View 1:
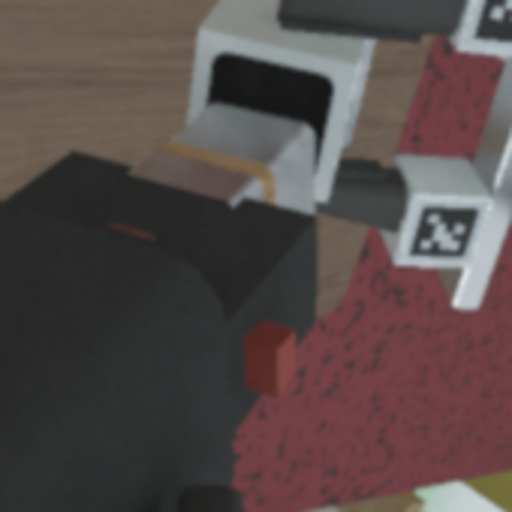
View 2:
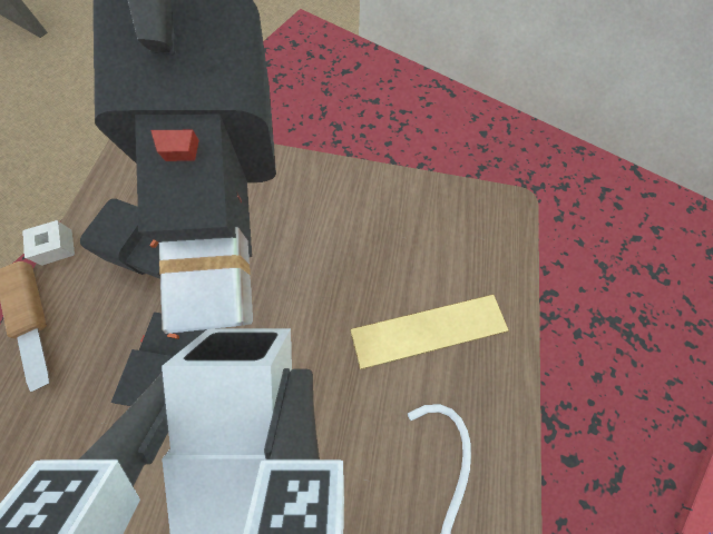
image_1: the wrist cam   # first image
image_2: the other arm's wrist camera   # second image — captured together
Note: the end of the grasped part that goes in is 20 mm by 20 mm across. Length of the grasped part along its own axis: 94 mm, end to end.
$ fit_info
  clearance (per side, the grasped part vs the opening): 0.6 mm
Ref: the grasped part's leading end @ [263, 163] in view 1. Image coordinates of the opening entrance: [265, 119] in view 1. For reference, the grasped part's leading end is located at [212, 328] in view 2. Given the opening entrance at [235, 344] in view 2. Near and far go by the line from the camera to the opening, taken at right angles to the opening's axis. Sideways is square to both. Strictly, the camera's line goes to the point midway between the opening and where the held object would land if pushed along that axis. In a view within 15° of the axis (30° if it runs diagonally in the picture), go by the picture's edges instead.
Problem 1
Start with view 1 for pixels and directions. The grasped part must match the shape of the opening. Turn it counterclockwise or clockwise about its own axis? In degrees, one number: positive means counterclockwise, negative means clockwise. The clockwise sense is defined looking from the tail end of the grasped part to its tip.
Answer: -9.6
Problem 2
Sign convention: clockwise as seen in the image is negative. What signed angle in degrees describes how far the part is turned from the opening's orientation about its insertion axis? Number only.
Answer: 9.6
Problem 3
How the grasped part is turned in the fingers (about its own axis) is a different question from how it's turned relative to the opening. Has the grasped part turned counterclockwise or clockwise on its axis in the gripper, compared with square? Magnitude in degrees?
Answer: counterclockwise, 1.2°
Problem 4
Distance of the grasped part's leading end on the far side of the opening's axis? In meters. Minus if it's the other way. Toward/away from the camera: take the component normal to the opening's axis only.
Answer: 0.005
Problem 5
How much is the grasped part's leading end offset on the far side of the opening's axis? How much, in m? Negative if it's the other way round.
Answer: 0.005
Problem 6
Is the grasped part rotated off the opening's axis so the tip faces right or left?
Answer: right
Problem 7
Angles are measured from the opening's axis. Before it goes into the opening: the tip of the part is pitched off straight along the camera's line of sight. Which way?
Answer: Toward the lens
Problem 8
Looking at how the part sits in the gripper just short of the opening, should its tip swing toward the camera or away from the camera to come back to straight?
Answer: Its tip should swing 9.2° away from the camera.
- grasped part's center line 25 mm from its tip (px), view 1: [185, 240]
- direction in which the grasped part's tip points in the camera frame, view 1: [0.45, -0.51, 0.74]
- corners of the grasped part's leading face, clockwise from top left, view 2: [162, 333], [187, 330], [252, 323], [242, 325]
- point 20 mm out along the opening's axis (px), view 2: [230, 276]
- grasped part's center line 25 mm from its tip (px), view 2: [207, 240]
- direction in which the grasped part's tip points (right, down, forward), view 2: [0.10, 0.99, -0.11]
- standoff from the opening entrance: 0.006 m
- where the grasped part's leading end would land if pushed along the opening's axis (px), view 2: [214, 347]
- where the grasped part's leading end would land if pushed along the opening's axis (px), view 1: [269, 148]
